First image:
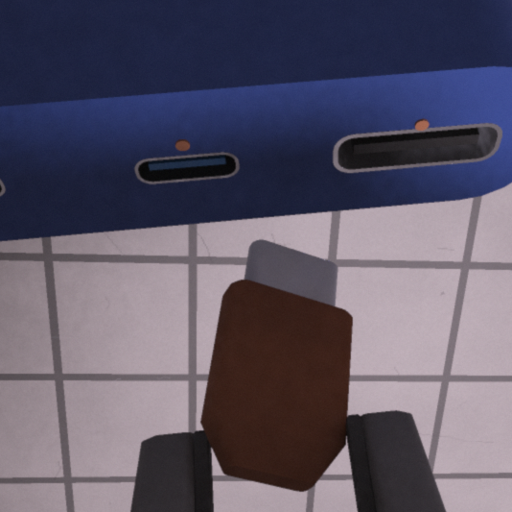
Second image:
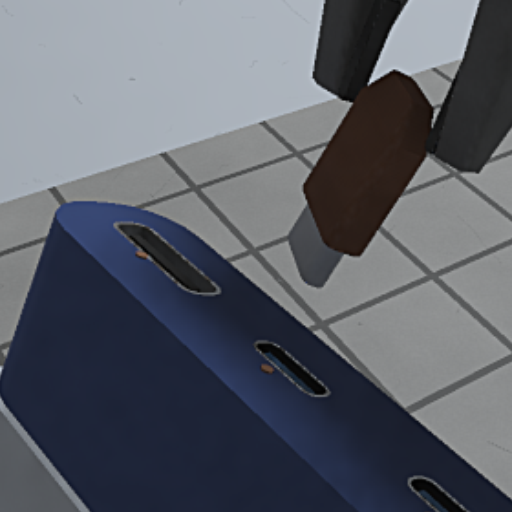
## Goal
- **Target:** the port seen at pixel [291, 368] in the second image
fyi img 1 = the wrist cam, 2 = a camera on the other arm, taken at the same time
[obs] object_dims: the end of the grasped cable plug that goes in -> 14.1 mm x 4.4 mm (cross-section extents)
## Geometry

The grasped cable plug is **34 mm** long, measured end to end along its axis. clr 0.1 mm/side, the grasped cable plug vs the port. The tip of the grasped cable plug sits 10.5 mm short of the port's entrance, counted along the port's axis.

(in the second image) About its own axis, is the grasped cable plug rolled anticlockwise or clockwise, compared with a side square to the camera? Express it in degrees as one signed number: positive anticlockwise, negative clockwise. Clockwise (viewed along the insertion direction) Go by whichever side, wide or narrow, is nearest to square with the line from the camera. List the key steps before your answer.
Across its tip, its midline runs from (292, 257) to (315, 265)
Square to the camera, that would run from (292, 254) to (315, 268)
So it's rolled about 29° anticlockwise
So: 29

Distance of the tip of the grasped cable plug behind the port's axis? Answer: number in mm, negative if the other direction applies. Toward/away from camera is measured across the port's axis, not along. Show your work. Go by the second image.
The second image: tip at (304, 261), port at (291, 368)
The first image: tip at (294, 257), port at (187, 168)
Let g be the gap along the axis, d the offset away from the second image's camera, and s the offset to the right in the second image
s ≈ -4.7 mm
In the second image it looks 16.7 mm out along the axis: 0.91 g + 0.42 d + 0.01 s = 16.7
In the first image it looks 15.7 mm across the axis (right is positive): 0.72 d - 0.69 s = 15.7
Solving: g = 10.4 mm, d = 17.3 mm
So: 17.3

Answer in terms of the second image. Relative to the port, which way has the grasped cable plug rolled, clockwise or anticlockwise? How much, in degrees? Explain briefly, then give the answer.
Across its tip, its midline runs from (292, 257) to (315, 265)
Matched to the port, that would run from (294, 261) to (313, 261)
So it's rolled about 24° clockwise
So: 24° clockwise

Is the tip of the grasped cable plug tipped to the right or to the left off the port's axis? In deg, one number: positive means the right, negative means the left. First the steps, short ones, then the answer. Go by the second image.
Tip at (304, 261)
30 mm back along its center line: (399, 111)
If it were straight, that would be at (375, 93)
The difference has a component of 29.2 px to the right
At about 6.51 px/mm, that's 29.2 / 6.51 = 4.5 mm
Its tail end leans asin(4.5 / 30) = 9° that way, so its tip points to the left
So: -9

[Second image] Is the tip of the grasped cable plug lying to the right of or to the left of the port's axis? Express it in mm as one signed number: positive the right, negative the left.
-4.7

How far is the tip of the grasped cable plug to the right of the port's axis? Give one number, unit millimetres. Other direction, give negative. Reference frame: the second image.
-4.7

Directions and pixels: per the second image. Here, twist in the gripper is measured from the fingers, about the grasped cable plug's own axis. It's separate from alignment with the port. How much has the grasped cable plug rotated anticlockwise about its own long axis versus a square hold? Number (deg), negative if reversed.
-24

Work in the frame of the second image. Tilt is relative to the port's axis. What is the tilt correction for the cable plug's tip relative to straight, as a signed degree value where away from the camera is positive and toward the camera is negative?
-7°

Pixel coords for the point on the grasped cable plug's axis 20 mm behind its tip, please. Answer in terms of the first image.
(280, 377)

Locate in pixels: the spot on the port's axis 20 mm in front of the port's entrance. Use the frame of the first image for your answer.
(190, 281)

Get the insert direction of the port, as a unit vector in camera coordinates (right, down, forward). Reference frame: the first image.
[-0.10, -0.81, 0.57]

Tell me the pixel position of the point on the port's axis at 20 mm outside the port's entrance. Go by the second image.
(341, 251)

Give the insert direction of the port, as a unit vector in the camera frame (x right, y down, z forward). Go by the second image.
[-0.39, 0.88, 0.28]

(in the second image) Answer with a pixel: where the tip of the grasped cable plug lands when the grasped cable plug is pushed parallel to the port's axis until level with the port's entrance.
(280, 316)

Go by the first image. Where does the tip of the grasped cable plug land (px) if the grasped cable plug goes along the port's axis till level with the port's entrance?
(287, 203)

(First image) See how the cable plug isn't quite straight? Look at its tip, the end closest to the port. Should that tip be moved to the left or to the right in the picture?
Left

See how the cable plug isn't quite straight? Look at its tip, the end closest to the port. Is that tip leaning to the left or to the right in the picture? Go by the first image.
Right

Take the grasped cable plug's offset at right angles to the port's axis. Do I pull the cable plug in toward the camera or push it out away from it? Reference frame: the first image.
Pull it in toward the camera, 10.0 mm.
